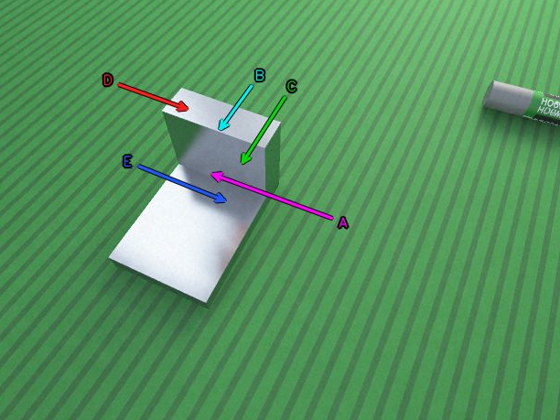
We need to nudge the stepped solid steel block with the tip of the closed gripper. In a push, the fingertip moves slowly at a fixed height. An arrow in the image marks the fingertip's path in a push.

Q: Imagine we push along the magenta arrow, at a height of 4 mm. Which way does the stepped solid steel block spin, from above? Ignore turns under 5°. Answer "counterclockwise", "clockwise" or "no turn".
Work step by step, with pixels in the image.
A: The push goes from [331, 218] to [213, 174].
In the image, it goes mostly left.
The center of mass is at [212, 184]. Projected to the push's height, it's at [215, 197].
The push's line passes above the center of mass.
Pushing left, above the center of mass, turns it counterclockwise.
Answer: counterclockwise
